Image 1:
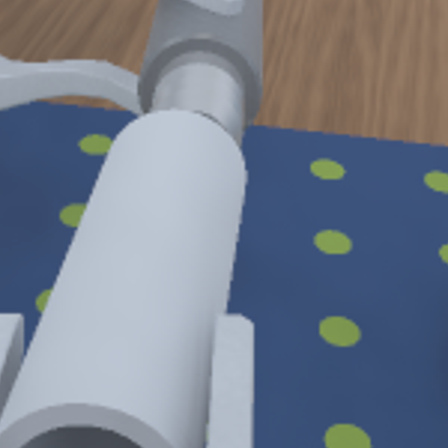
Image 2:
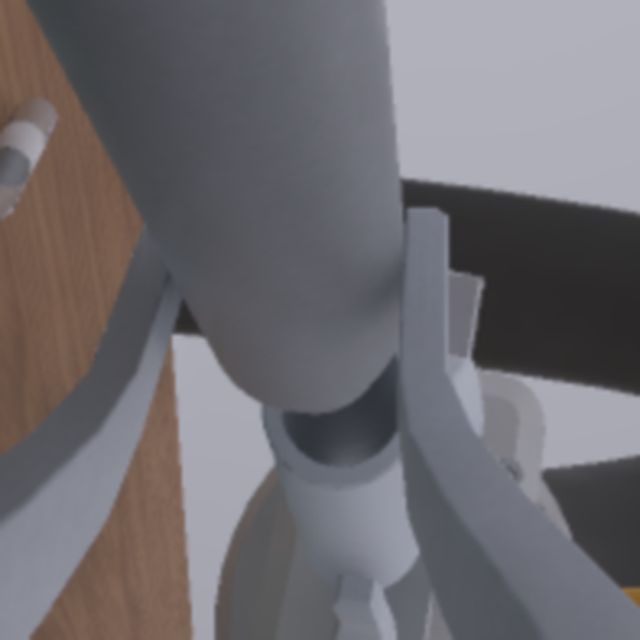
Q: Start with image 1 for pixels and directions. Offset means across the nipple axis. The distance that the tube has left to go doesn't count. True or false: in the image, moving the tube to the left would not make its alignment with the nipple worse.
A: False
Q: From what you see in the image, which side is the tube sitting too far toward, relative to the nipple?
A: The left
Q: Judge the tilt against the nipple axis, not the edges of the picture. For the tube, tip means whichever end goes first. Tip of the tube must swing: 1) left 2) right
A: 1
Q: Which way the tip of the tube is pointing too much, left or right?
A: It points too much to the right.
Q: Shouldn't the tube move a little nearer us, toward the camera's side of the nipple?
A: No
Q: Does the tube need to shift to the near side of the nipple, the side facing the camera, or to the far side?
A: far
